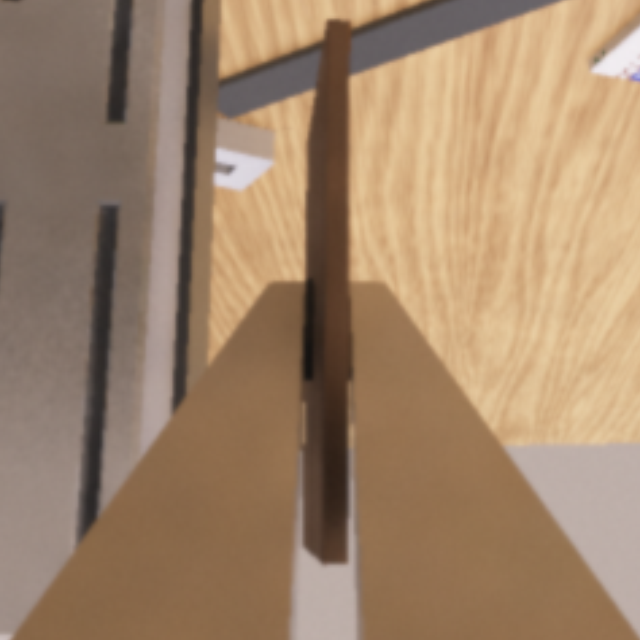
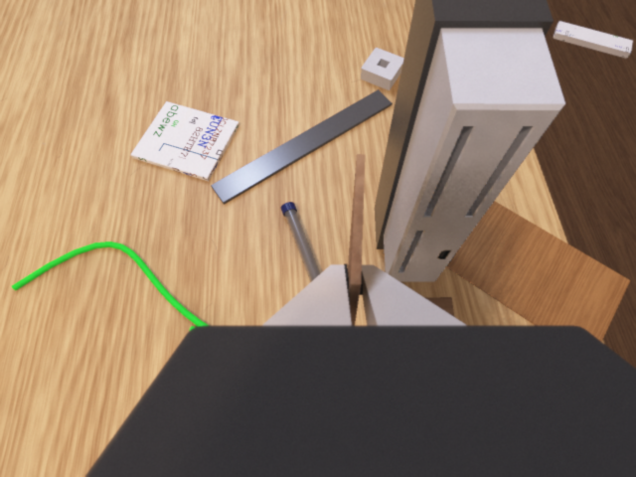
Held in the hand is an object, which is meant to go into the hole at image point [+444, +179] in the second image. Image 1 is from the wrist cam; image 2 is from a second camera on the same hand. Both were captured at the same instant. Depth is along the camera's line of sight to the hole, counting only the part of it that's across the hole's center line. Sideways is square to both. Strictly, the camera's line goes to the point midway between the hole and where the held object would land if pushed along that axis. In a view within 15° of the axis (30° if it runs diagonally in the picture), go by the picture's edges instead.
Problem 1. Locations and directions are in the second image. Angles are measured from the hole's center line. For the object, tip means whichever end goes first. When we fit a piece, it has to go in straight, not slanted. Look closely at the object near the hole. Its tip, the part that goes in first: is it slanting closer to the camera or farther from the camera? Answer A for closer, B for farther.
B

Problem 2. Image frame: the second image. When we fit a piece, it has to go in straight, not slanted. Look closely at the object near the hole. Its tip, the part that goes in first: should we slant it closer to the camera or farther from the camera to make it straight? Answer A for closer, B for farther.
A

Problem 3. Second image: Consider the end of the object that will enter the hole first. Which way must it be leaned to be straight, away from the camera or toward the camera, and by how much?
Toward the camera, 9°

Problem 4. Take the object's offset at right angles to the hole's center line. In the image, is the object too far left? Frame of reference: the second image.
Yes

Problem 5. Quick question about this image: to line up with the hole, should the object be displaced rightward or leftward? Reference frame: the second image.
It should be displaced rightward.

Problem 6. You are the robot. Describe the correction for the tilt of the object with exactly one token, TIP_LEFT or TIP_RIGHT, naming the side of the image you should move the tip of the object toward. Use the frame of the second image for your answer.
TIP_LEFT
